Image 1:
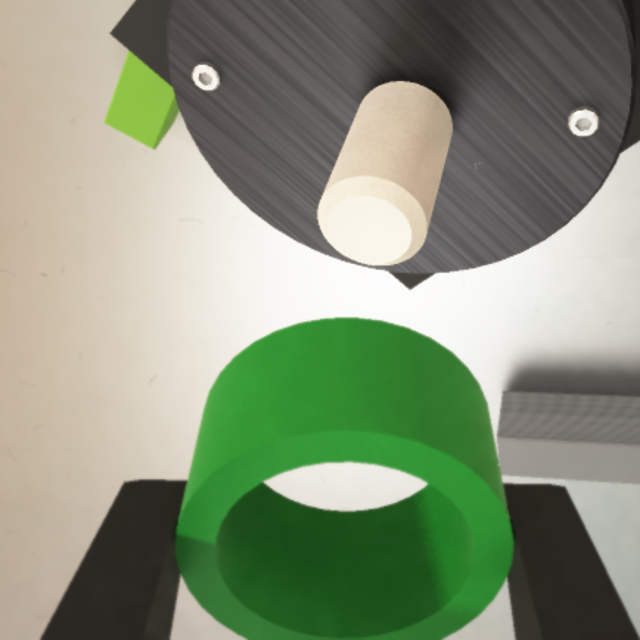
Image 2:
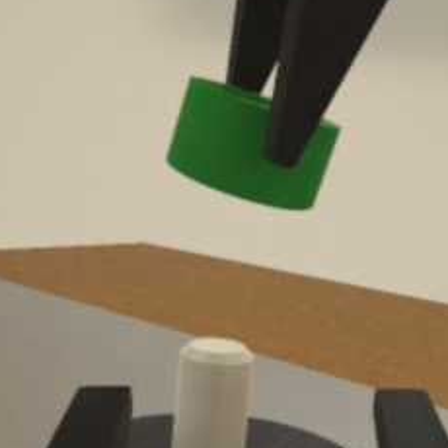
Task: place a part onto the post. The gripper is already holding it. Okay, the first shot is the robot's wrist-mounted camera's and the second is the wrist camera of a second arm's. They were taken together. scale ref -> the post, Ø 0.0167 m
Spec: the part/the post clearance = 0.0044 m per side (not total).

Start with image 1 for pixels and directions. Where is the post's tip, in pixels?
(369, 230)

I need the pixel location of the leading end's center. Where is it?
(346, 433)

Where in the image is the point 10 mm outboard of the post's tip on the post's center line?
(354, 274)

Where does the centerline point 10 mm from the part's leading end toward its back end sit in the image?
(345, 497)

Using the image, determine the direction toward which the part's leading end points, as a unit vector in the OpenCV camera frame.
[-0.01, -0.54, 0.84]

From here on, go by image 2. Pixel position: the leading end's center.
(240, 182)

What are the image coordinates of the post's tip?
(217, 345)

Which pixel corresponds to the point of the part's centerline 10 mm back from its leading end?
(254, 138)

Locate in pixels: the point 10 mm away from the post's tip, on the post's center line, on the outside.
(222, 302)

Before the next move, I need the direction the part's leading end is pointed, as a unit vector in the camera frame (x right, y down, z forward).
[-0.32, 0.92, 0.23]

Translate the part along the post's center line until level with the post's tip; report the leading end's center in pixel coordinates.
(224, 351)

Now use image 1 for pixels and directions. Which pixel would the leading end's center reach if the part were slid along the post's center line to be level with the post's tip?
(403, 234)

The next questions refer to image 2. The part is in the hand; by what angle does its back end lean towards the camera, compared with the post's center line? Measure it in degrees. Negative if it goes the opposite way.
9

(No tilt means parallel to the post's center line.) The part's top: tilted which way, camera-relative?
Toward the camera.

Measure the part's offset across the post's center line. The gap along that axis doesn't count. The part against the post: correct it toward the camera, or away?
away

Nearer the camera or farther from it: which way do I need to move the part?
Farther from it.

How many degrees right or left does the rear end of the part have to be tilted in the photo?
12° left.

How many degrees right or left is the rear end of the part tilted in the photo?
12° right.

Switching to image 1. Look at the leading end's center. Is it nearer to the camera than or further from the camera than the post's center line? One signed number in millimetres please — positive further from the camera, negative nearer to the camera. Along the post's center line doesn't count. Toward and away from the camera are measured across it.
-1

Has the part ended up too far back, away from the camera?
No
